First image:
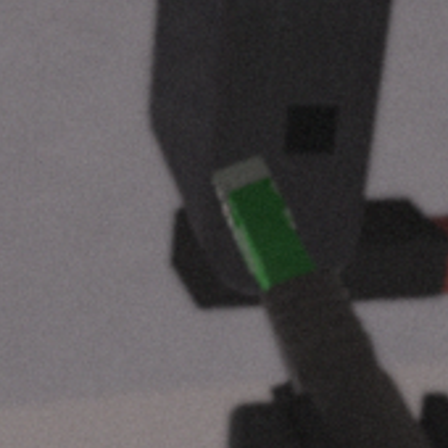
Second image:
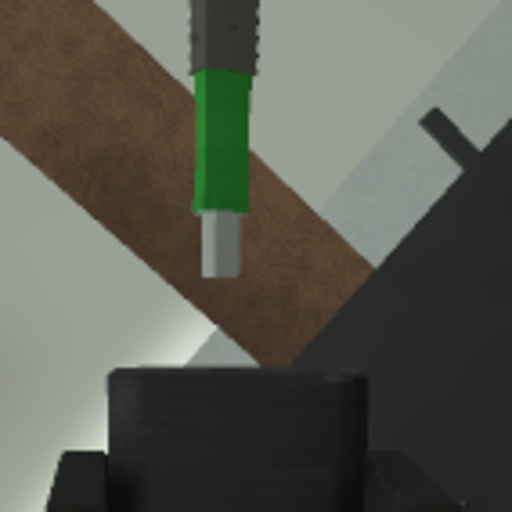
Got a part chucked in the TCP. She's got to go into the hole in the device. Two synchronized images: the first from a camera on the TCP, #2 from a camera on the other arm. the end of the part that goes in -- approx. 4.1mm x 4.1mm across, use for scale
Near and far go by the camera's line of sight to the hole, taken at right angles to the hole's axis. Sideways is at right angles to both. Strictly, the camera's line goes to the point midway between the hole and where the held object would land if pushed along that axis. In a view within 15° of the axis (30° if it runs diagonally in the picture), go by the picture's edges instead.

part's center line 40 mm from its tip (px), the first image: (351, 411)
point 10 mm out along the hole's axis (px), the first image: (337, 168)
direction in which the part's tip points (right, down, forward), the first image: [0.02, -0.50, 0.87]
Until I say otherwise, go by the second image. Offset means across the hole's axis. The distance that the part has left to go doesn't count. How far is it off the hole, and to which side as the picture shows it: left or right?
1 mm to the left
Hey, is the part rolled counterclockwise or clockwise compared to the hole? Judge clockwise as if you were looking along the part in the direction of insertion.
counterclockwise
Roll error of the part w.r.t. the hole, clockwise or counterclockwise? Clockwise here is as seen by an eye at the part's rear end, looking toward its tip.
counterclockwise
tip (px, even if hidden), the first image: (242, 184)
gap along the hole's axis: 13 mm
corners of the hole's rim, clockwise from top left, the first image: (288, 105), (339, 104), (333, 153), (282, 154)
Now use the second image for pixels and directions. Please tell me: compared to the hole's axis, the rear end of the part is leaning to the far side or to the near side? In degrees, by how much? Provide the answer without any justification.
far side, 1 deg
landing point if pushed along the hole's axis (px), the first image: (214, 131)
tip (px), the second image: (220, 277)
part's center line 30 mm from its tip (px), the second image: (223, 66)
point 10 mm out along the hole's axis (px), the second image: (226, 300)
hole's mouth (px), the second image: (224, 370)
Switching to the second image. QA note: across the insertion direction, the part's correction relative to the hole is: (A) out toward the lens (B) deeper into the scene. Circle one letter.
A
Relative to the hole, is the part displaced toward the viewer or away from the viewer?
Away from the viewer
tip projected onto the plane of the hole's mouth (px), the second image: (218, 366)
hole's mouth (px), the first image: (310, 129)
